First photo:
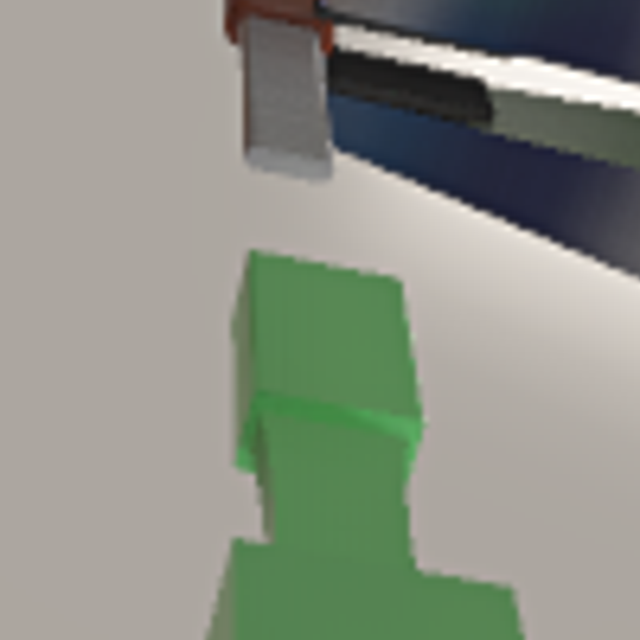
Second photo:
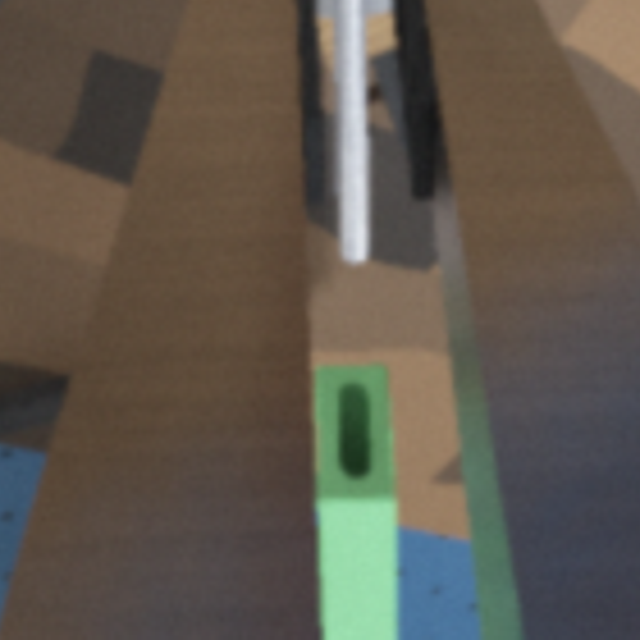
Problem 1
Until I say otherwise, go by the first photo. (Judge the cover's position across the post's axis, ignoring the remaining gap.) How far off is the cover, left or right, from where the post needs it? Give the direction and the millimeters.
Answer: 1.4 mm right
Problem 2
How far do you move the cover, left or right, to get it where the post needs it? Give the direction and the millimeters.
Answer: 1.4 mm left
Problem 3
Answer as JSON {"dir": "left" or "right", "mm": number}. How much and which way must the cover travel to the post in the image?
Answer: {"dir": "left", "mm": 1.4}
